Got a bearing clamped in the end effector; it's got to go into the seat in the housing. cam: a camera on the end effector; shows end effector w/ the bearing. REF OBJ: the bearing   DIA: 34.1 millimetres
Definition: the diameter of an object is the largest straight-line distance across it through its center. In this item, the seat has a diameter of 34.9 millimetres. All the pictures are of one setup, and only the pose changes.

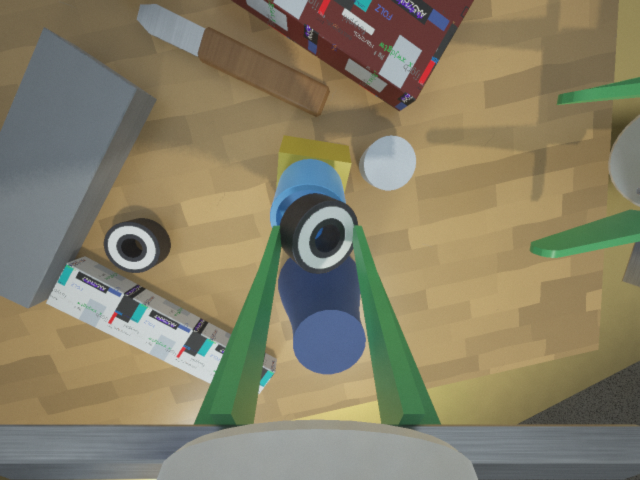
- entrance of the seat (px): [309, 220]
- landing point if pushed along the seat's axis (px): [312, 215]

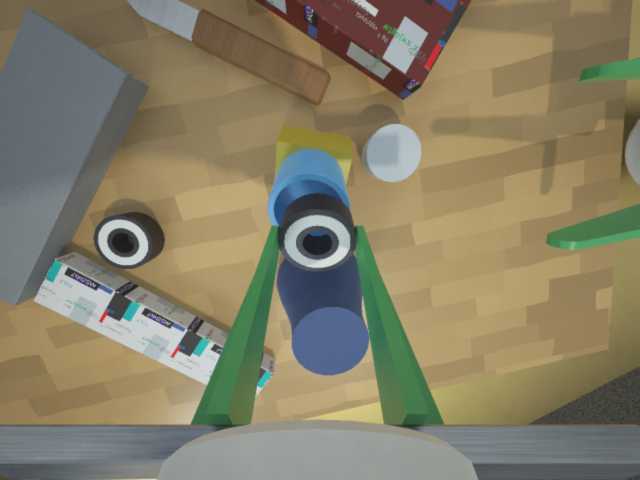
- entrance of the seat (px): [308, 212]
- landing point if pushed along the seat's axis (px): [317, 217]

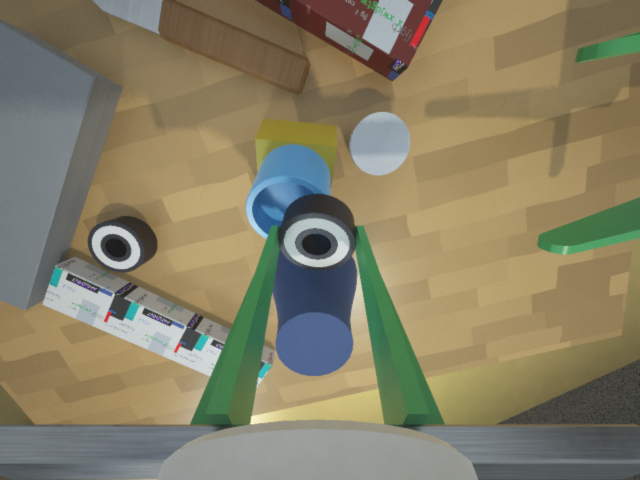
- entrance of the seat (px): [288, 214]
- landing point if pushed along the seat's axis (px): [318, 221]

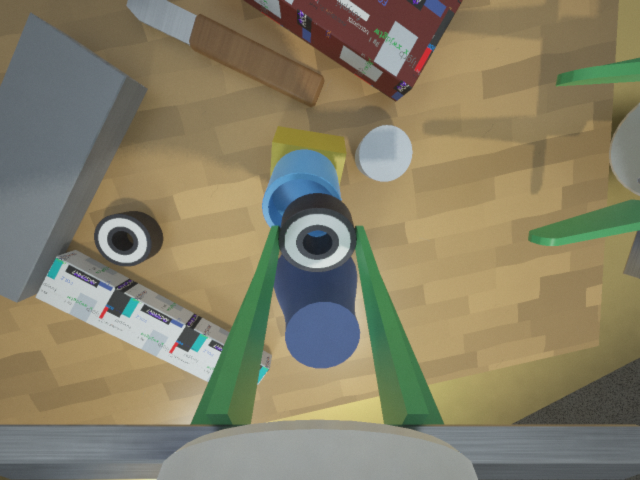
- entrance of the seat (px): [302, 211]
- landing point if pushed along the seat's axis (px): [317, 213]

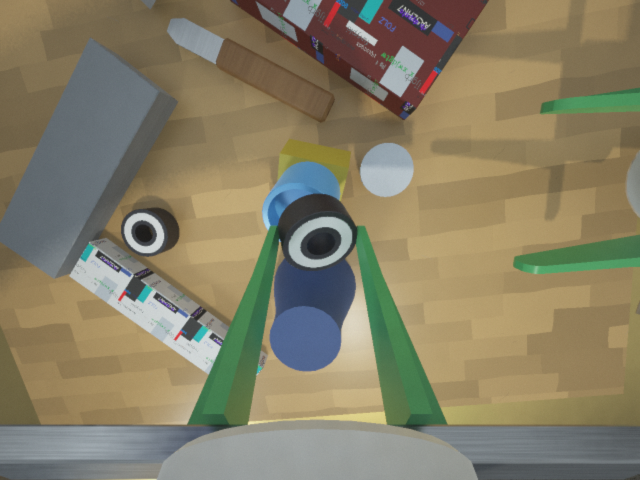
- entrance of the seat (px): [298, 218]
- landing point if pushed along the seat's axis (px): [317, 210]

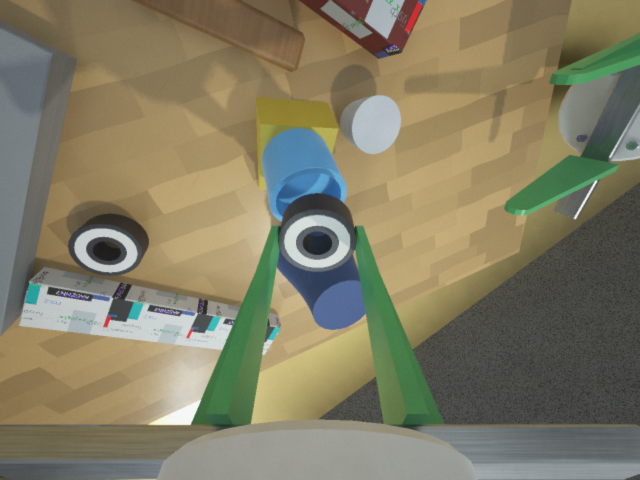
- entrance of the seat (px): [309, 200]
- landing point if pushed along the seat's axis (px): [309, 200]
